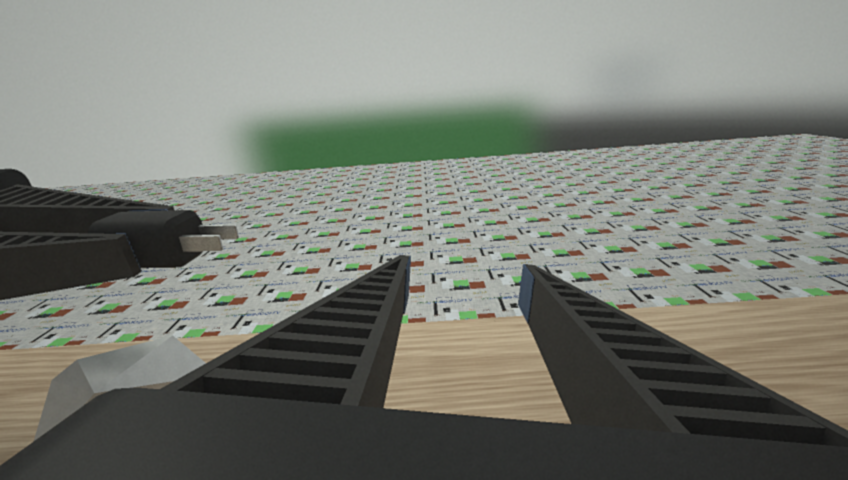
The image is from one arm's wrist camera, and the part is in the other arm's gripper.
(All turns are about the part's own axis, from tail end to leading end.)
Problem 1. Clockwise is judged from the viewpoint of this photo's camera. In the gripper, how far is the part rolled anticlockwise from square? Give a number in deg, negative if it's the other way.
-5.0
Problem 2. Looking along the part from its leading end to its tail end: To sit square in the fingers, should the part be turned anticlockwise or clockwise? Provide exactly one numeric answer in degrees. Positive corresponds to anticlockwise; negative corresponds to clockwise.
5.0
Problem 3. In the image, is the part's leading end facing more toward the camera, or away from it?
Toward
